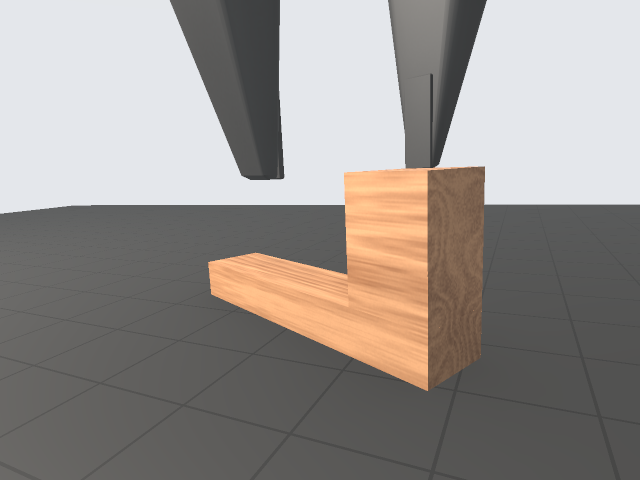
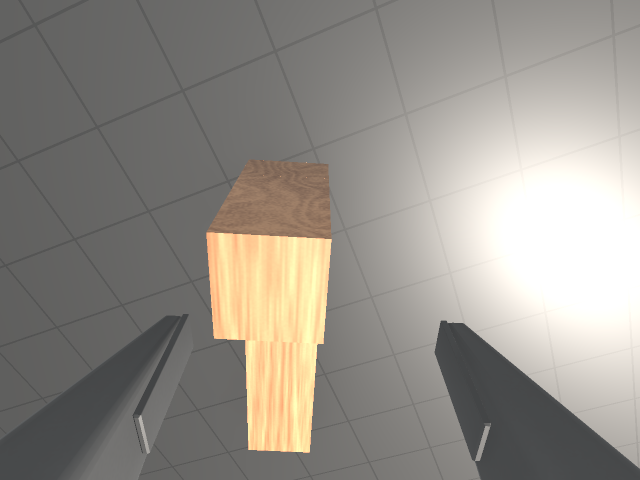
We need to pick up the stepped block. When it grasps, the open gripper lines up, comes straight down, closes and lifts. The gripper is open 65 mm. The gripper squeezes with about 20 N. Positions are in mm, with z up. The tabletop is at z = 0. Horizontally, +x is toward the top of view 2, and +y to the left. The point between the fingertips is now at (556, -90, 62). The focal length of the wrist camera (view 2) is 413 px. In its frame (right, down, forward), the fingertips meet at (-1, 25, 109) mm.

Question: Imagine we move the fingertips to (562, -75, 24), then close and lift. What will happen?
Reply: It's held firmly, and lifts cleanly.

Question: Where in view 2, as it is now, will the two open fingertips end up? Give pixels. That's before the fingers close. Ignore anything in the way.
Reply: (176, 246) and (367, 251)
